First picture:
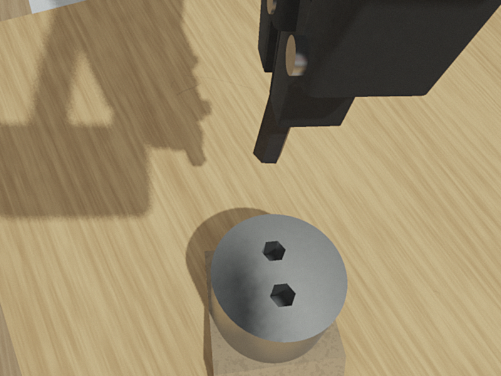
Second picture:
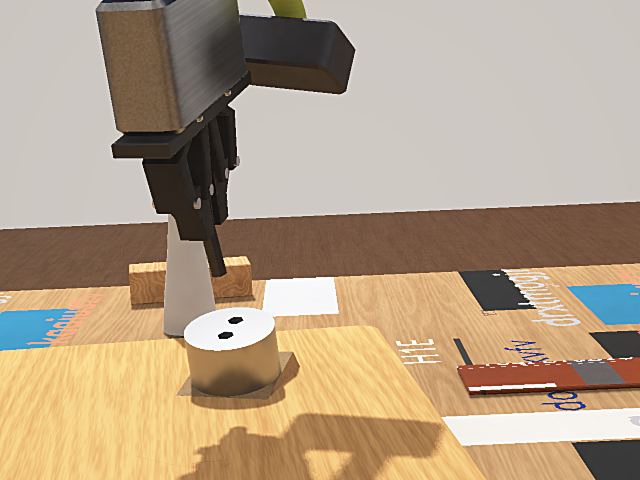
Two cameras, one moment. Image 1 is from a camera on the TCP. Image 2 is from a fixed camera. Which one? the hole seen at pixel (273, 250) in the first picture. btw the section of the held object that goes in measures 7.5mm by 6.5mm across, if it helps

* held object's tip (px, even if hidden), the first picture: (266, 155)
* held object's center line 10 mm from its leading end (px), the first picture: (276, 125)
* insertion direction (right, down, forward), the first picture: [-0.08, 0.61, 0.79]
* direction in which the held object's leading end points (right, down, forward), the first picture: [-0.19, 0.61, 0.77]
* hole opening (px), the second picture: (225, 335)
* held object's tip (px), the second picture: (219, 274)
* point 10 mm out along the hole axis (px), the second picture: (222, 315)
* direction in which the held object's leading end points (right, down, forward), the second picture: [0.20, 0.91, 0.35]
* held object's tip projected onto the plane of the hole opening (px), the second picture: (229, 345)
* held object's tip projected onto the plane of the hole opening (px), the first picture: (254, 228)

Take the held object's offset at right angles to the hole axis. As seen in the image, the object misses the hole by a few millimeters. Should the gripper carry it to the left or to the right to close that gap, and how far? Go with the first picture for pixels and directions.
To the right, 8 mm

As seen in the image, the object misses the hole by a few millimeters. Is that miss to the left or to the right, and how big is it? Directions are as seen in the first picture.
To the left, 8 mm

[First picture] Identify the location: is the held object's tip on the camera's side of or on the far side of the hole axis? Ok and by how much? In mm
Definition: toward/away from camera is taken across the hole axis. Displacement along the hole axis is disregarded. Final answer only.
far side, 7 mm

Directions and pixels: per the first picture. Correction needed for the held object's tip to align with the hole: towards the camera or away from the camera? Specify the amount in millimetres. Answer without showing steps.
towards, 7 mm

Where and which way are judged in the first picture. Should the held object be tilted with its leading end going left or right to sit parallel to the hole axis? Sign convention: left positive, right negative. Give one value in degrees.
-6.0
